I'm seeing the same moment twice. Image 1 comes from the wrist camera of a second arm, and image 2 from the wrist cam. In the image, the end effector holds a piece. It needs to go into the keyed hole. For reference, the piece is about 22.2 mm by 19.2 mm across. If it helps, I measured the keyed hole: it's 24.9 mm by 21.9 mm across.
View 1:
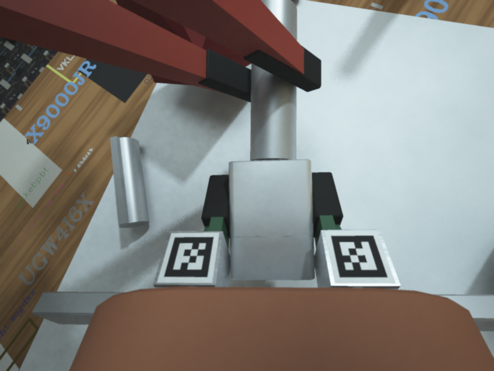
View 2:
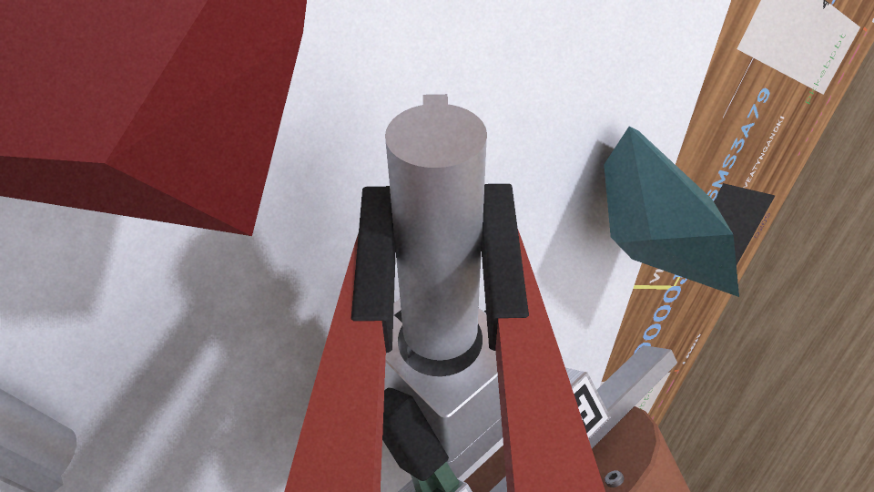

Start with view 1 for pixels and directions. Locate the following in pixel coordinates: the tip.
(273,161)
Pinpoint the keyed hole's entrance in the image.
(269,164)
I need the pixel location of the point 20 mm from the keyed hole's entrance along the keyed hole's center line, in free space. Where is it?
(268,116)
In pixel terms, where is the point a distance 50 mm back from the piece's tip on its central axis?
(274,43)
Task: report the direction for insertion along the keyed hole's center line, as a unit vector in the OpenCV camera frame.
[0.02, 1.00, -0.04]
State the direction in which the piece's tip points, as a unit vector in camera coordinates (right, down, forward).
[-0.01, 1.00, -0.03]
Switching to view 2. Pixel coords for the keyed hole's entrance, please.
(440,339)
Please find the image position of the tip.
(440,328)
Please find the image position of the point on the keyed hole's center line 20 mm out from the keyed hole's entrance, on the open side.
(436,291)
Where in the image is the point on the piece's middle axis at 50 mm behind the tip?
(437,183)
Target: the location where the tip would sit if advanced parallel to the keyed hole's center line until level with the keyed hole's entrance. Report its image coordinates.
(440,332)
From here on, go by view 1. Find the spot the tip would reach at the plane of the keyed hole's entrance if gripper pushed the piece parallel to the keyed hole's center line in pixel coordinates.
(273,165)
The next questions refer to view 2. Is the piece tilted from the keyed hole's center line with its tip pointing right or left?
left
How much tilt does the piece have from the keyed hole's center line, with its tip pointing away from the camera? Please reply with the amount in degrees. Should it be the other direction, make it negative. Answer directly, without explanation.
-1
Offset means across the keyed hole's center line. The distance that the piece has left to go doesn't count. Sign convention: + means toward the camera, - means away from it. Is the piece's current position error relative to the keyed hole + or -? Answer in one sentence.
The error is -.
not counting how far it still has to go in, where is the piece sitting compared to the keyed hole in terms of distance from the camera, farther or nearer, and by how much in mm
farther, 2.1 mm
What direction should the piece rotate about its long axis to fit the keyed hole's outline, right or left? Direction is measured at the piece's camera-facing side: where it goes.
right
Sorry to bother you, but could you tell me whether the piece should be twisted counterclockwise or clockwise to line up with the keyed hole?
Counterclockwise
